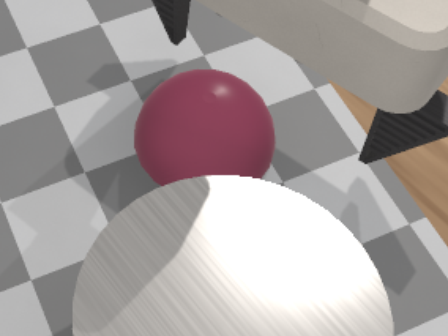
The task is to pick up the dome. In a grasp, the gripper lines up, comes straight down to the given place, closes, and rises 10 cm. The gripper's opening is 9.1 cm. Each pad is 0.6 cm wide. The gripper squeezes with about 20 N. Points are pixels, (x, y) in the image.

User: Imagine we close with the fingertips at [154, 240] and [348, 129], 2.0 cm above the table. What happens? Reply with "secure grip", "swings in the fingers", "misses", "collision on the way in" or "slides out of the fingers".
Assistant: misses
